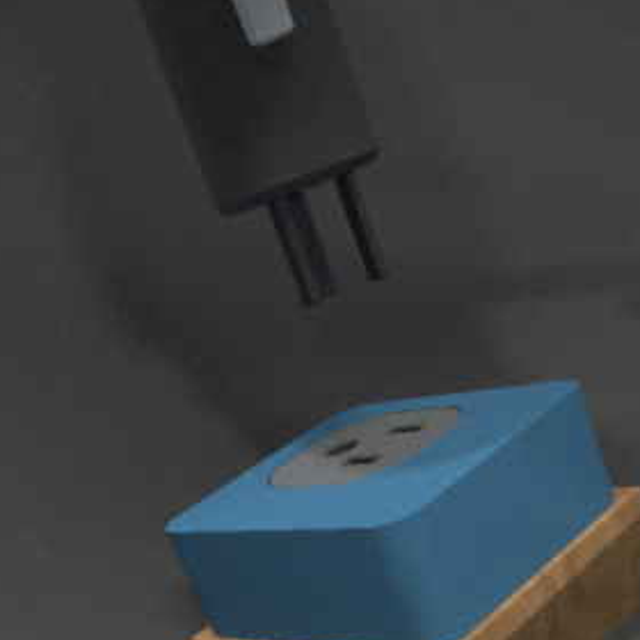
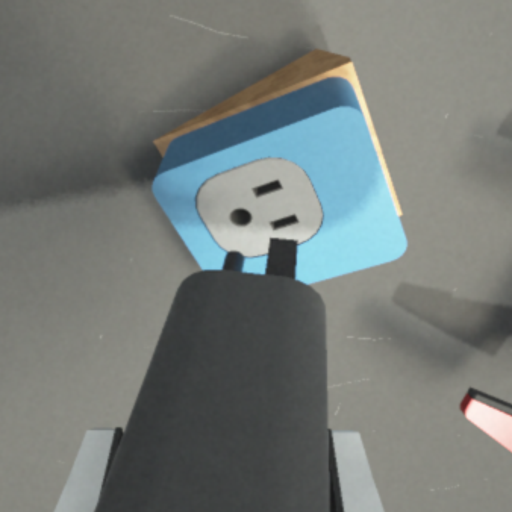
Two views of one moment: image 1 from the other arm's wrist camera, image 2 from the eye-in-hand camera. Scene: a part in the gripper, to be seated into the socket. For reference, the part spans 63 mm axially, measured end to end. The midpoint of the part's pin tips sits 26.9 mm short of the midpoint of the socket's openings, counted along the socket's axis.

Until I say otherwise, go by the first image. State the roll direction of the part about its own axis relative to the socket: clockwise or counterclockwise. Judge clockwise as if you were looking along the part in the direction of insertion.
clockwise
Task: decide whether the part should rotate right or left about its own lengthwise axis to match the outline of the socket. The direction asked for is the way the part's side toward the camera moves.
right
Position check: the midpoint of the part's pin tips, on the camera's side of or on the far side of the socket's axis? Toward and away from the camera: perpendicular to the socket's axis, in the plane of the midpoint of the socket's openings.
far side
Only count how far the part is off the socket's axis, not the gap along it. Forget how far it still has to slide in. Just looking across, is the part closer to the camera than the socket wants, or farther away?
farther away
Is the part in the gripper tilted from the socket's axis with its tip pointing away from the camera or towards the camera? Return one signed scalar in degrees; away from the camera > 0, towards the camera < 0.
-5.0
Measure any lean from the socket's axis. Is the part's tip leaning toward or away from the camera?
It's leaning toward the camera.
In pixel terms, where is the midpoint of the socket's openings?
(363, 446)
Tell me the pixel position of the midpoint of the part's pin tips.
(337, 294)
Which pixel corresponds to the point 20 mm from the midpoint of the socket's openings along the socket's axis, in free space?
(323, 343)
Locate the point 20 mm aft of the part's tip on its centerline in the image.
(297, 181)
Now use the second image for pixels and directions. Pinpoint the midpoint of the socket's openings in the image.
(259, 211)
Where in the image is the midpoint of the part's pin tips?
(260, 260)
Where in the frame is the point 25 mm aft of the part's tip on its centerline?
(246, 343)
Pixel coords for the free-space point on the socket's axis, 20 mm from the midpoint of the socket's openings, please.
(256, 257)
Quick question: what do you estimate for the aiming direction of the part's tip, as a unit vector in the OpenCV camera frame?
[0.12, -0.51, 0.85]
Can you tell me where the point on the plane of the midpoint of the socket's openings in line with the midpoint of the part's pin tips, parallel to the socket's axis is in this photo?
(263, 196)
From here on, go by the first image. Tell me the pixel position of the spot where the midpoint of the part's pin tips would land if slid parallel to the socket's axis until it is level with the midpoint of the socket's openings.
(391, 434)
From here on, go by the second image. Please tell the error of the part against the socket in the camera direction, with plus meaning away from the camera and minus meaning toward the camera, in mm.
-5.4 mm
